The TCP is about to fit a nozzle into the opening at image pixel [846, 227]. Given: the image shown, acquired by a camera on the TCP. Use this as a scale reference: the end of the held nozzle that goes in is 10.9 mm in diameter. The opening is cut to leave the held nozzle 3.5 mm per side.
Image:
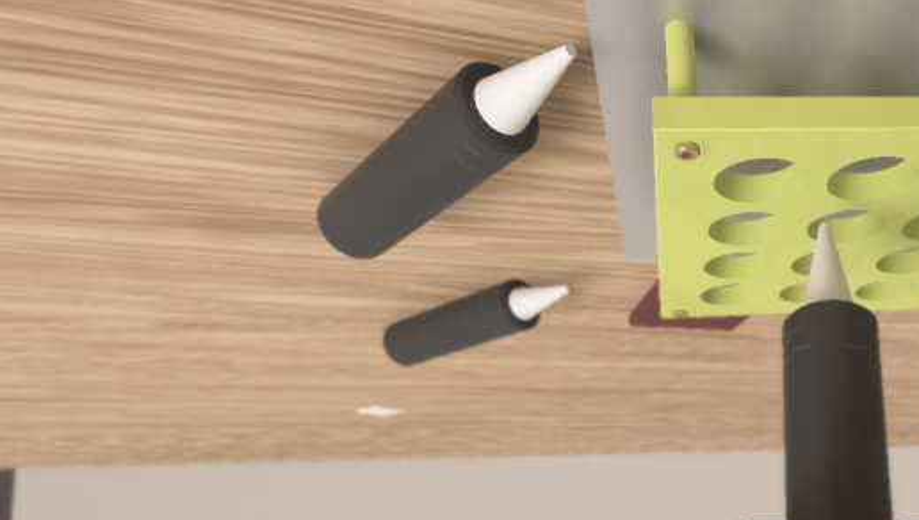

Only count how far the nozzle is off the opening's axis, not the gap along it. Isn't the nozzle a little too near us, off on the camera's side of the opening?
Yes
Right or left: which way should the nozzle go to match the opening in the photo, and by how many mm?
Right, 4.5 mm
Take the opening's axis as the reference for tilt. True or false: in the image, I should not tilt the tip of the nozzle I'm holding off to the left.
False
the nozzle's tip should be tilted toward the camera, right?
yes
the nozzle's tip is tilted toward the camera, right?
no
